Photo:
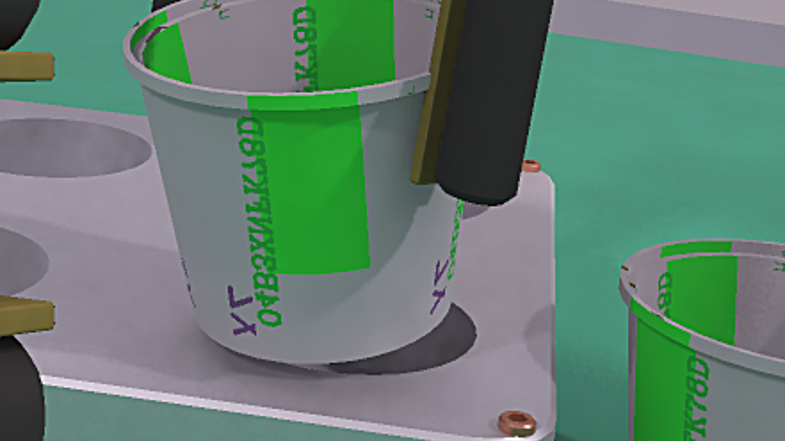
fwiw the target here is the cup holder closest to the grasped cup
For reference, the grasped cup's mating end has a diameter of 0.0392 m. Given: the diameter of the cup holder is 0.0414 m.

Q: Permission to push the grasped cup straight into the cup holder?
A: No. Swing the grasped cup's back end 7 degrees right and 7 degrees to the far side, pivoting on its bottom. Move the grasped cup 3.7 mm right and 6.0 mm to the far side. Then push it straight in.
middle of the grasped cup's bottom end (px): x=322, y=297
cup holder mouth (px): x=344, y=318
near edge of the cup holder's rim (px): x=340, y=373
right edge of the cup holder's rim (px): x=476, y=331
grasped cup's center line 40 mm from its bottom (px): x=308, y=48
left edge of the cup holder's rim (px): x=212, y=305
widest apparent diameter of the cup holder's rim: 265 px
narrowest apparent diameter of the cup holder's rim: 102 px
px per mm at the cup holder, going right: 6.4
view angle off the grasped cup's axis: 62 degrees
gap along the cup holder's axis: 5.5 mm
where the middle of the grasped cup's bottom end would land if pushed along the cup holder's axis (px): x=319, y=330
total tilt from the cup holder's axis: 10 degrees
